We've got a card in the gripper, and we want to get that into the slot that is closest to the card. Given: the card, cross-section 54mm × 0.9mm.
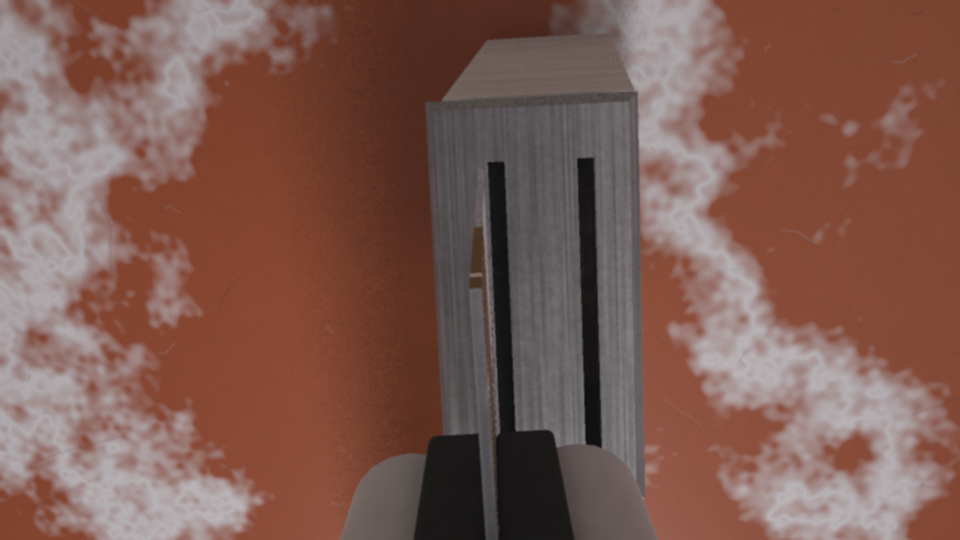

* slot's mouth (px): [502, 316]
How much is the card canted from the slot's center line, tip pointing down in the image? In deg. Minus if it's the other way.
-3
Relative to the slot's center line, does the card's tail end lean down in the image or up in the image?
down
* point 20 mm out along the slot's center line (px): [493, 342]
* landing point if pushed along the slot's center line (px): [494, 315]
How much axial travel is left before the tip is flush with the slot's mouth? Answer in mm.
Unclear when looking along the axis: roughly 3 to 20 mm. A look from the side would settle it.
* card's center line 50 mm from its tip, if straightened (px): [451, 417]
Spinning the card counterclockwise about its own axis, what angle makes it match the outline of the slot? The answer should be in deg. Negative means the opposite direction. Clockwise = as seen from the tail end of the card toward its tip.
-1
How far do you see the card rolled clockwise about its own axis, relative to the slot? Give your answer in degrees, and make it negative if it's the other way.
-1
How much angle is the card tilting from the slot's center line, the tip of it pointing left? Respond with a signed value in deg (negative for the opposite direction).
6
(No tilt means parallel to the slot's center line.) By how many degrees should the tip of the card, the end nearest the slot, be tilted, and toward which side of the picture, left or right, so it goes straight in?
6° to the right
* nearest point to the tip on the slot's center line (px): [499, 326]
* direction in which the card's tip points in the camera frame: [0.01, -0.21, 0.98]
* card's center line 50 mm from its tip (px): [493, 441]
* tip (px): [490, 324]
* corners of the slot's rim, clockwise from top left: [487, 162], [504, 161], [517, 464], [501, 464]
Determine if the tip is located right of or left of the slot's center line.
left
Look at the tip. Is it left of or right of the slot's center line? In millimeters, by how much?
left, 1 mm
